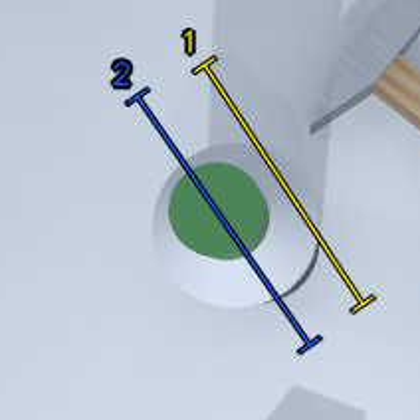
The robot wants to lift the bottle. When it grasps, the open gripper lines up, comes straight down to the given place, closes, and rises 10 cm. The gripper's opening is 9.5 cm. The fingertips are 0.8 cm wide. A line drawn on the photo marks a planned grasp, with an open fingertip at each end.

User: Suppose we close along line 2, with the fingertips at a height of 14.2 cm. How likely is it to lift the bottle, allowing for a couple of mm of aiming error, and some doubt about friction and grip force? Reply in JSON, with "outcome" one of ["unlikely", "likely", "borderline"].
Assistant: {"outcome": "likely"}
